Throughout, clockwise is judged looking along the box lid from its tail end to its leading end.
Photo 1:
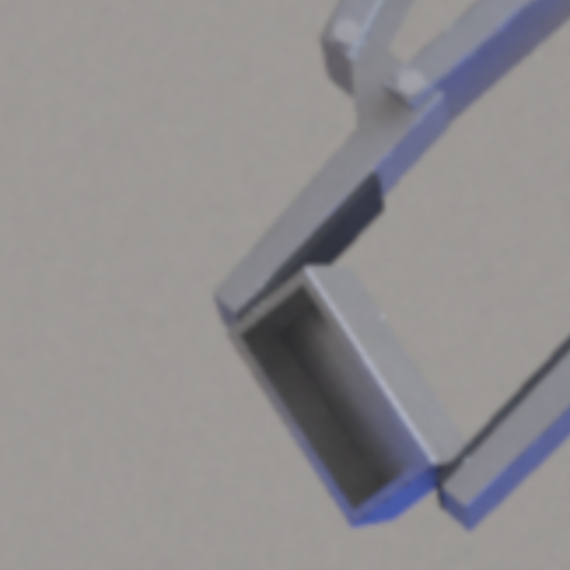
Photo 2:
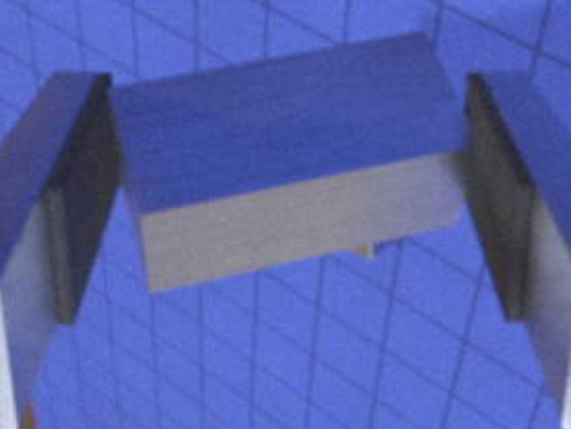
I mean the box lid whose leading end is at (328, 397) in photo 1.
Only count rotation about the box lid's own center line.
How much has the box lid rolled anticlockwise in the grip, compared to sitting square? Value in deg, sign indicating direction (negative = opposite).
16
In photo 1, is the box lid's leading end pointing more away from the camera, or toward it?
toward
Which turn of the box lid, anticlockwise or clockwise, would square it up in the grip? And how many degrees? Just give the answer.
16 degrees clockwise
